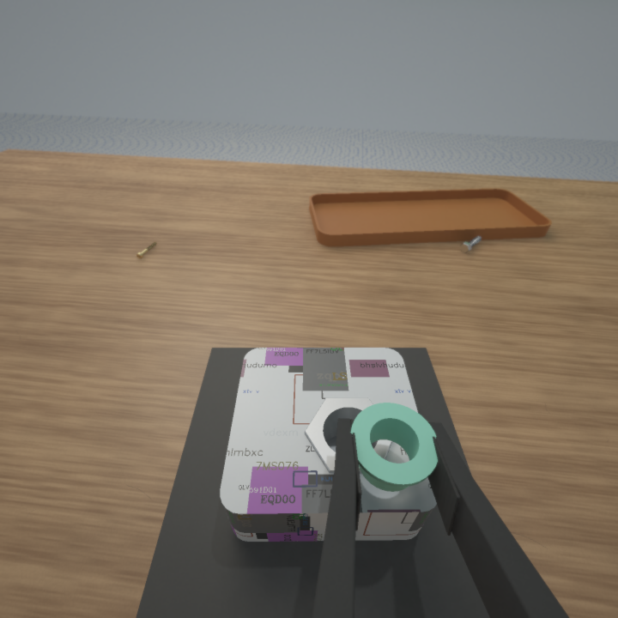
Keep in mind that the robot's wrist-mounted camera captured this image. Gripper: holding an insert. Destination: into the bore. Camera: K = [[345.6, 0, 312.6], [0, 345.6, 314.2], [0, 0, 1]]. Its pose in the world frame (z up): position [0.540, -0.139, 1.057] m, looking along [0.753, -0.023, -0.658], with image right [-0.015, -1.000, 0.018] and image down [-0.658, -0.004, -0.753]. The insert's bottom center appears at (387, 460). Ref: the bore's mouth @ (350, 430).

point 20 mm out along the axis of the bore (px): (355, 404)
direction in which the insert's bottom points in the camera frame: [-0.02, 0.75, 0.66]
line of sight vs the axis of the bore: 31°
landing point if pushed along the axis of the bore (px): (384, 467)
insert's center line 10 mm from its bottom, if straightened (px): (391, 448)

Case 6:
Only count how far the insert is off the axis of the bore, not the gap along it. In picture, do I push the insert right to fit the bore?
No

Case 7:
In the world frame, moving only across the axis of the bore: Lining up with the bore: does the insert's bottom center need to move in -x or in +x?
+x

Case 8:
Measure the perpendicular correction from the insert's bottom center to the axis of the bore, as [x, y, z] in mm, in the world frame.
[16.4, 12.4, 0.0]

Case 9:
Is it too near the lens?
Yes

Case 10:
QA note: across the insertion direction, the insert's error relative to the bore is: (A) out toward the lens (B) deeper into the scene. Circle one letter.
A

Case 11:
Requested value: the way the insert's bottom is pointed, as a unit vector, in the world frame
[0.00, 0.00, -1.00]

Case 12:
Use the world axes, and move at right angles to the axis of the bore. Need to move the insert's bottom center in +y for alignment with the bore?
yes

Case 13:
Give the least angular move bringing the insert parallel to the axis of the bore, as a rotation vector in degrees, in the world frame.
[0, 0, 0]
